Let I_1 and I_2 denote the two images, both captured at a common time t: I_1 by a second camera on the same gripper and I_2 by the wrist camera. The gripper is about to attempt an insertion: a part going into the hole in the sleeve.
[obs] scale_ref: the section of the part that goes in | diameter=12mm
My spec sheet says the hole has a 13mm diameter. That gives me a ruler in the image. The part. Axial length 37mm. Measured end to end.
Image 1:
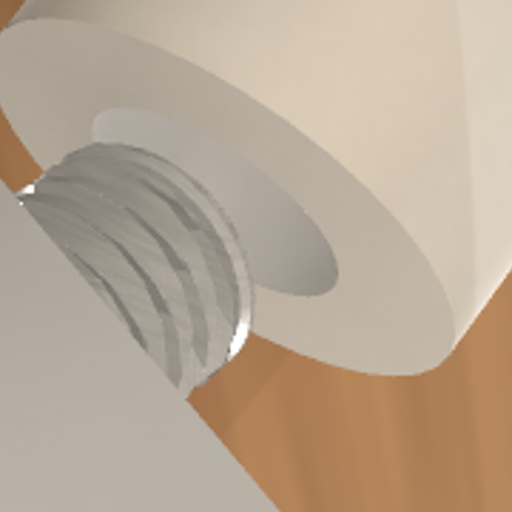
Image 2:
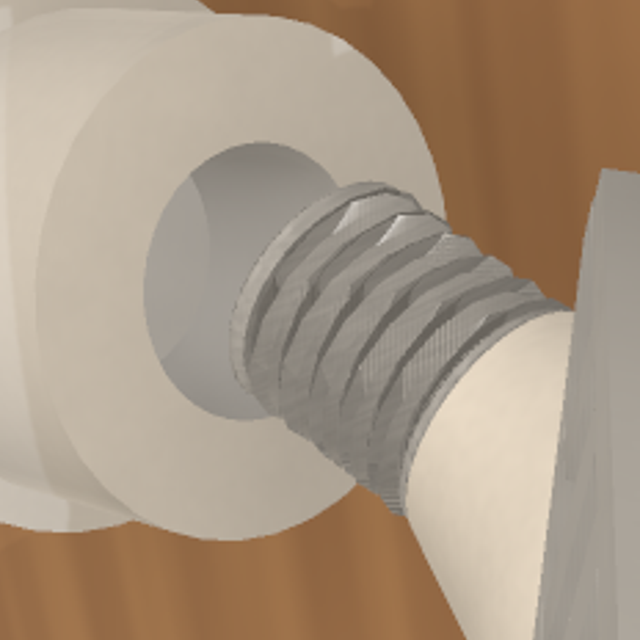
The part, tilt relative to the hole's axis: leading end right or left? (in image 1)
right
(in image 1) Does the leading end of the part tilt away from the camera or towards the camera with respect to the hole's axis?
away
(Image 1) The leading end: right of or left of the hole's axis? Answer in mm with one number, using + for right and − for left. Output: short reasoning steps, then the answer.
Leading end at (152, 256), hole at (212, 203)
Gap along the axis ≈ 3.6 mm
Pushed straight in, it lands at (198, 195)
Its miss has a component of 16.0 px left
Scale that way ≈ 22.44 px/mm
Offset = 16.0 / 22.44 = 0.7 mm
So: -0.7
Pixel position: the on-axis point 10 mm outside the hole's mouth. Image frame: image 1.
(82, 376)
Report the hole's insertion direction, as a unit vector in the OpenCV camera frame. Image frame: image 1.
[0.61, -0.78, 0.16]
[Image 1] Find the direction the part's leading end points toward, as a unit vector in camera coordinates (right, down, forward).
[0.72, -0.49, 0.49]
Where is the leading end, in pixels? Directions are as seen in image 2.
(319, 288)
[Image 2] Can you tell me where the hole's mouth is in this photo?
(257, 282)
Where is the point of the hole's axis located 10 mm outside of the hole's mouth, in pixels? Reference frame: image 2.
(401, 307)
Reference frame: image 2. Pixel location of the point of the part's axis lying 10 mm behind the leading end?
(473, 405)
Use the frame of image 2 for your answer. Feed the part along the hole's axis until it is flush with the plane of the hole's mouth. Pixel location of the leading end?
(269, 280)
